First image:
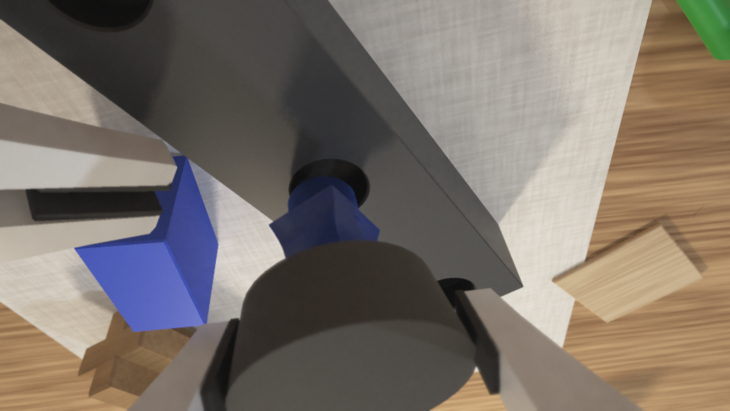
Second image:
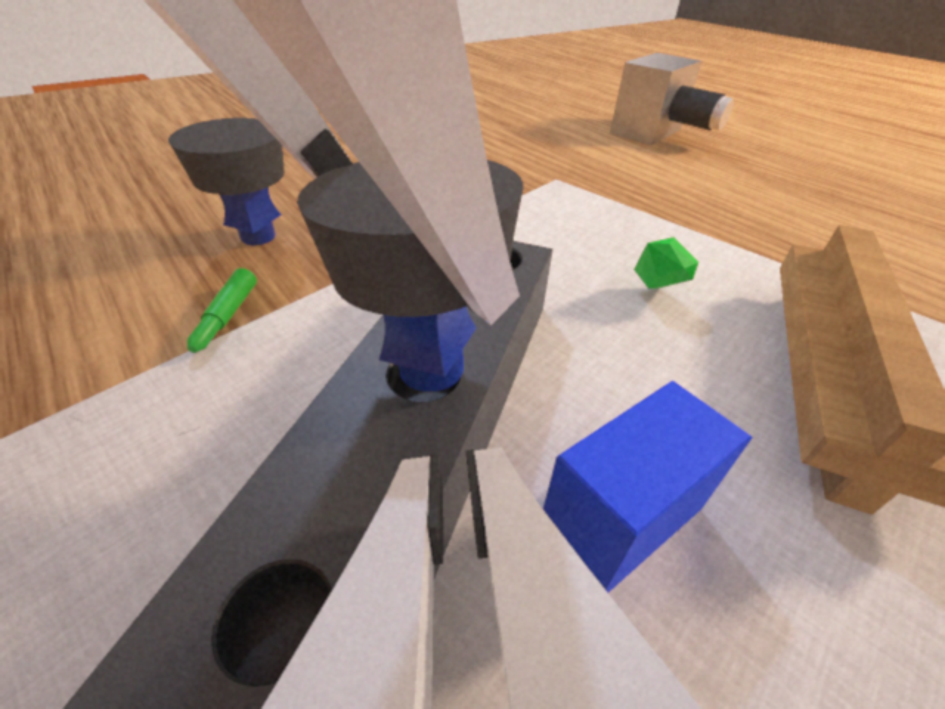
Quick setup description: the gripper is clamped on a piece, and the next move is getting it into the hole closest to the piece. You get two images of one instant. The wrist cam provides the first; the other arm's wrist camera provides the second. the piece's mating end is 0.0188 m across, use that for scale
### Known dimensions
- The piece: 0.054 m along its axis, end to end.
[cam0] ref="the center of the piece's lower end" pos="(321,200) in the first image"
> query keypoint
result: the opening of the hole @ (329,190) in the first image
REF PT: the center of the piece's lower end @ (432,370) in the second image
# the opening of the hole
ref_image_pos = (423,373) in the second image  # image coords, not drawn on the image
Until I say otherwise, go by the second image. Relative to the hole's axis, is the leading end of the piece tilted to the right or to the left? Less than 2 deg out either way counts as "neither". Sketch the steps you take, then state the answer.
Leading end at (432,370)
30 mm back along its center line: (422,282)
If it were straight, that would be at (429,286)
The difference has a component of 6.4 px to the left
At about 3.96 px/mm, that's 6.4 / 3.96 = 1.6 mm
Its tail end leans asin(1.6 / 30) = 3° that way, so its leading end points to the right
=> right
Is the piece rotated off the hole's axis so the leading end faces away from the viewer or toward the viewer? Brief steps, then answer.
Leading end at (432,370)
30 mm back along its center line: (422,282)
If it were straight, that would be at (429,286)
The difference has a component of 4.9 px away from the viewer
At about 2.25 px/mm, that's 4.9 / 2.25 = 2.2 mm
Its tail end leans asin(2.2 / 30) = 4° that way, so its leading end points toward the viewer
=> toward
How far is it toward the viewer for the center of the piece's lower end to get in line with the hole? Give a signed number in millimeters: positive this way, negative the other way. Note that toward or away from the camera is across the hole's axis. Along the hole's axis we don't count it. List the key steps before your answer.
The second image: leading end at (432,370), hole at (423,373)
The first image: leading end at (321,200), hole at (329,190)
Let g be the gap along the axis, d the offset away from the second image's camera, and s the offset to the right in the second image
s ≈ 2.6 mm
In the second image it looks 0.7 mm out along the axis: 0.71 g + 0.71 d - 0.01 s = 0.7
In the first image it looks -2.5 mm across the axis (right is positive): 0.87 d - 0.5 s = -2.5
Solving: g = 2.4 mm, d = -1.4 mm
=> -1.4
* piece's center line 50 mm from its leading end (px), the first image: (352,369)
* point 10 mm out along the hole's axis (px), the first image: (331,216)
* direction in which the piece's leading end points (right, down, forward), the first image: [-0.20, -0.70, 0.69]
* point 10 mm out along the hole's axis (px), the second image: (422,349)
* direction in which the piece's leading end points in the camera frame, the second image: [0.03, 0.78, 0.63]
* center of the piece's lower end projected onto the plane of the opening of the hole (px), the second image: (432,376)
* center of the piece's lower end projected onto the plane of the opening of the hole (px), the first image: (321,194)
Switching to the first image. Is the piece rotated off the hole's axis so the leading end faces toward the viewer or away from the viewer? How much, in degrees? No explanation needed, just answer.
away, 1 deg
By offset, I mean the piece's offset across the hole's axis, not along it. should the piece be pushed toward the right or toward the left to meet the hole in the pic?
toward the right
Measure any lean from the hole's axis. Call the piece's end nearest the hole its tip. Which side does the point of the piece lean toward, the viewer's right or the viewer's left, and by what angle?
The viewer's left, 5°
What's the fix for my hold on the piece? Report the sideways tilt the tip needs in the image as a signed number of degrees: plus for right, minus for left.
5°
